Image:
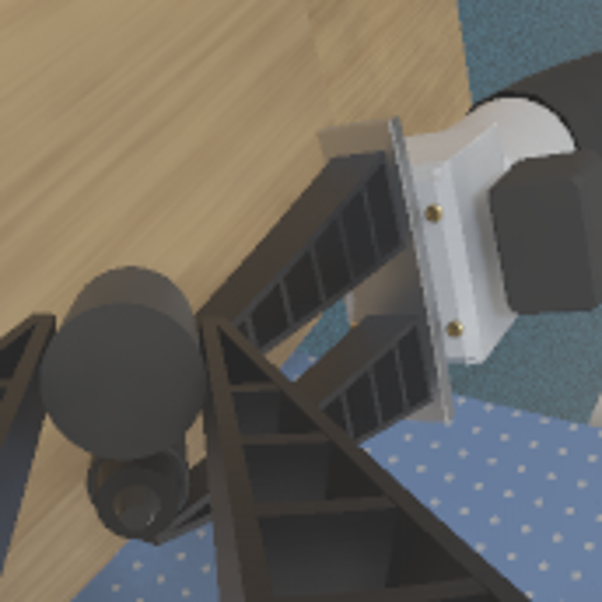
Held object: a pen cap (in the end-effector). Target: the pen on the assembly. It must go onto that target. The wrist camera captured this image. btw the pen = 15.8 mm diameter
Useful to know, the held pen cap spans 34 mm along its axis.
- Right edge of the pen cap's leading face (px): (193, 331)

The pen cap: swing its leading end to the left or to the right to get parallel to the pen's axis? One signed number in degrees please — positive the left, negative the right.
0
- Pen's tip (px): (135, 518)
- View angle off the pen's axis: 25 degrees

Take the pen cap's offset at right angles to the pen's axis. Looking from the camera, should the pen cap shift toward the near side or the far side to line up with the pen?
Far side

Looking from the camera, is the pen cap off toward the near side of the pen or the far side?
Near side
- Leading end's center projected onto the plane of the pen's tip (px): (131, 324)
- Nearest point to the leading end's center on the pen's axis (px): (135, 523)
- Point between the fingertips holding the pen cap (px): (127, 347)
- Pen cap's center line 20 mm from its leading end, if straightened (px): (126, 356)
